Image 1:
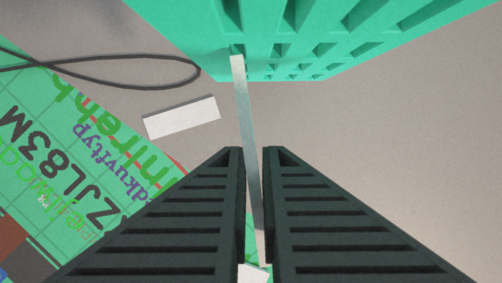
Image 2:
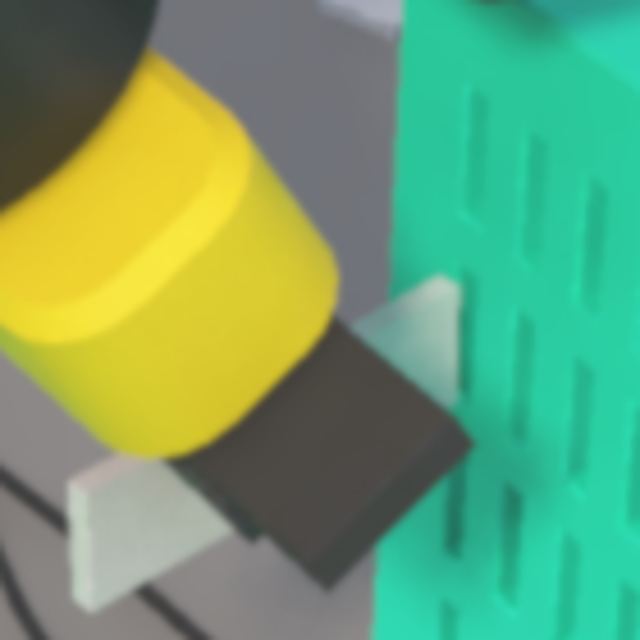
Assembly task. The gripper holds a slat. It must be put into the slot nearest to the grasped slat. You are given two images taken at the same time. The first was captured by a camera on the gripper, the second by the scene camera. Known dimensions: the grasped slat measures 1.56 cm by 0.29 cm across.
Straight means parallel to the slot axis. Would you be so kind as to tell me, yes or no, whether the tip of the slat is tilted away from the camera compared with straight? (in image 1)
No
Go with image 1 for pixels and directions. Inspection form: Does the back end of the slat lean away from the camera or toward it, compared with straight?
The back end leans 2° away from the camera.
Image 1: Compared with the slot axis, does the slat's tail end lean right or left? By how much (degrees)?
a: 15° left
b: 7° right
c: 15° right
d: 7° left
b
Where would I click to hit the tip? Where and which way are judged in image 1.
(237, 60)
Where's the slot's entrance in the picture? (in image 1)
(238, 53)
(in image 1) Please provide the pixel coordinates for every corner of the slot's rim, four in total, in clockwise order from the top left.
(228, 44), (243, 44), (245, 59), (233, 59)
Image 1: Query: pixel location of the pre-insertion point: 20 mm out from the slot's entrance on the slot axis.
(239, 132)
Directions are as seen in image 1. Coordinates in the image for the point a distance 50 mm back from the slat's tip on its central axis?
(262, 241)
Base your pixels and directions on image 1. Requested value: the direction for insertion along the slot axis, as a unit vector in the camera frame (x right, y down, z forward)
[-0.01, -0.99, -0.11]
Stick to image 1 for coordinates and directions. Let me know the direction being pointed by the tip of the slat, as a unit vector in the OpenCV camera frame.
[-0.13, -0.98, -0.15]
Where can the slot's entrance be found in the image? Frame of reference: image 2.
(463, 333)
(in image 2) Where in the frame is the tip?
(450, 338)
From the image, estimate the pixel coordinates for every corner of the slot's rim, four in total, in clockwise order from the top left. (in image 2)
(457, 264), (476, 279), (468, 400), (450, 385)
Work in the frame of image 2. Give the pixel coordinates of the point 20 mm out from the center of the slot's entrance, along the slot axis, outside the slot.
(313, 392)
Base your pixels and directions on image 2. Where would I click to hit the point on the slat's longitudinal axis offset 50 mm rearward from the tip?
(96, 537)
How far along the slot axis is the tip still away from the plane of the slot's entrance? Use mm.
2 mm
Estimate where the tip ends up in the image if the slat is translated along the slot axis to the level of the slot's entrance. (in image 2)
(462, 333)
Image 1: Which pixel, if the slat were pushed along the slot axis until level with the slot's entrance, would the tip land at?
(237, 53)
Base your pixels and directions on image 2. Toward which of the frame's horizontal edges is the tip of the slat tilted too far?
Toward the top edge
